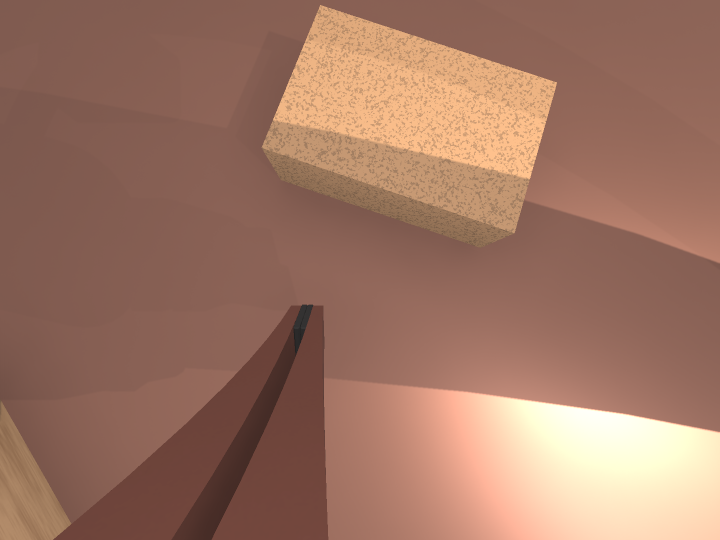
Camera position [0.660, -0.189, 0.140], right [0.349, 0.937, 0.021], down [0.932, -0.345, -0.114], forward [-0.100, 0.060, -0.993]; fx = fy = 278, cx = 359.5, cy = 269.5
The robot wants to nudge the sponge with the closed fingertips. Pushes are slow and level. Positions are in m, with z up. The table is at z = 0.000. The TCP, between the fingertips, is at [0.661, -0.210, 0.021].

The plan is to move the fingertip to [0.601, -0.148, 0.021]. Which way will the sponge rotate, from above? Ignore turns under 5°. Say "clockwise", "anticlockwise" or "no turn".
no turn
